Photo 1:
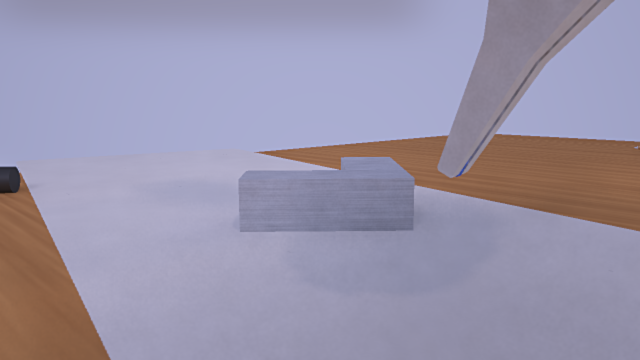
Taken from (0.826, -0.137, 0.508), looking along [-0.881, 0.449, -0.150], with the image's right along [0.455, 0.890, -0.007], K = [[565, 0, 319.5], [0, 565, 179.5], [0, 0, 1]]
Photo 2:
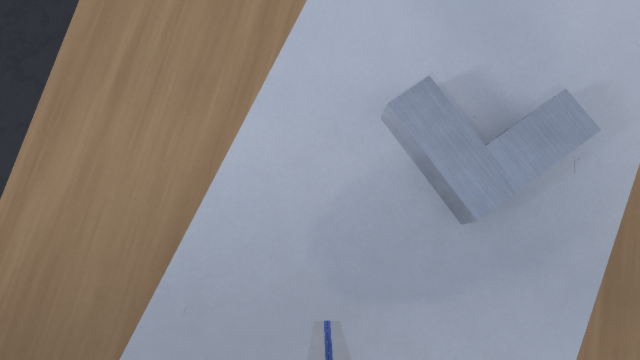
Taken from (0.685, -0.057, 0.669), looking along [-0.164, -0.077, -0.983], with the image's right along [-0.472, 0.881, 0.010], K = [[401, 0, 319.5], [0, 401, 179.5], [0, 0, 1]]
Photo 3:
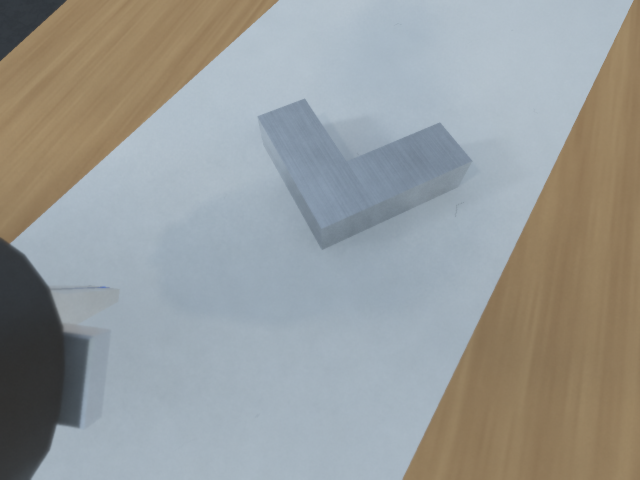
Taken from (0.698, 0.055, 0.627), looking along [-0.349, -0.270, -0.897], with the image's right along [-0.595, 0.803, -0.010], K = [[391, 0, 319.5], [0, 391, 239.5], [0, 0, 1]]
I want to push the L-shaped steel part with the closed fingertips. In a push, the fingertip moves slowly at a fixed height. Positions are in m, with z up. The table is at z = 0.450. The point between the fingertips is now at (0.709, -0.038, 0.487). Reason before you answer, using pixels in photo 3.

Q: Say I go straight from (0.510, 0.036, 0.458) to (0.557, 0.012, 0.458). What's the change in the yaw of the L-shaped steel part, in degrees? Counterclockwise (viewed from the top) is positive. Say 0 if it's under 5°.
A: Center of mass: (351, 173)
Path: (492, 113) to (414, 146)
Looking along the push, its line passes 0.002 m right of the center of mass.
That leaves almost no lever to turn it.
Answer: 0
